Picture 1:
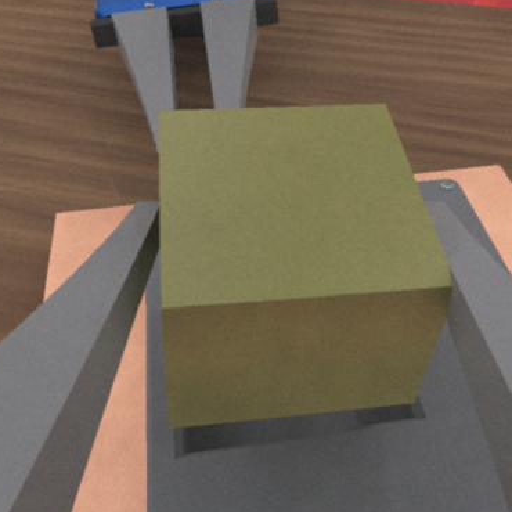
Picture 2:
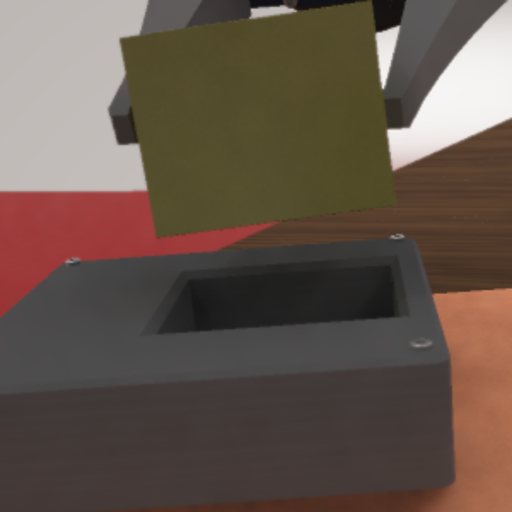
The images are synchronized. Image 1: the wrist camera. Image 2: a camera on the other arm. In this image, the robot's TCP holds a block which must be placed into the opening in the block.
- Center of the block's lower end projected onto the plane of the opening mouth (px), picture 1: (278, 358)
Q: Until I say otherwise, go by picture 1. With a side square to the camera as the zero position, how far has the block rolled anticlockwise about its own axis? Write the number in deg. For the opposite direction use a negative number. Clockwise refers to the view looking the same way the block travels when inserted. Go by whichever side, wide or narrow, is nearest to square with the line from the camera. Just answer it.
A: 13
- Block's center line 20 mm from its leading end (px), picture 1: (284, 257)
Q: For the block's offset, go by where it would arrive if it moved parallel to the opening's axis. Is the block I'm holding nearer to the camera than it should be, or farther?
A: It's nearer than it should be.
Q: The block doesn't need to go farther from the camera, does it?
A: Yes, it does.
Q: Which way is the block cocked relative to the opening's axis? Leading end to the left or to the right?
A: Left
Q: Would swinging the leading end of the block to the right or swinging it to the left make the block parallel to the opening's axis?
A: Right
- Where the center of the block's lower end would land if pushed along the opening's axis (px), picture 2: (293, 283)
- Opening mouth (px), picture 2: (282, 291)
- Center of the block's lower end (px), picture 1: (278, 310)
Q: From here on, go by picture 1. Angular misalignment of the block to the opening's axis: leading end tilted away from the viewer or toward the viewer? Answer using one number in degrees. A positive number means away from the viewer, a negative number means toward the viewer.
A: 6
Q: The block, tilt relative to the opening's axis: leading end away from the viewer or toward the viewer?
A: Away
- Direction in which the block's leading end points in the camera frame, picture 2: [0.13, 0.96, 0.26]
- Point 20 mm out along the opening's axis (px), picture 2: (274, 208)
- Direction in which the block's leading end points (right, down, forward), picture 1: [-0.08, 0.76, 0.64]
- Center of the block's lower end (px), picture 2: (286, 212)
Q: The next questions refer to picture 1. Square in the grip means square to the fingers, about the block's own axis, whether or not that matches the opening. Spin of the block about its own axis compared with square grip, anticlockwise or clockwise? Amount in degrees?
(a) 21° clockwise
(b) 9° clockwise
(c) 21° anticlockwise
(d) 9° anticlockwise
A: d
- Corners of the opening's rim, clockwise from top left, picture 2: (187, 272), (390, 257), (400, 314), (150, 332)
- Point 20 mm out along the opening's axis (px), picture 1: (282, 282)
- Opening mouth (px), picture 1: (283, 336)
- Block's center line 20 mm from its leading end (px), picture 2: (273, 127)
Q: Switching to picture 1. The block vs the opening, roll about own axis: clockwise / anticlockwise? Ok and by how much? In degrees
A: 1° clockwise
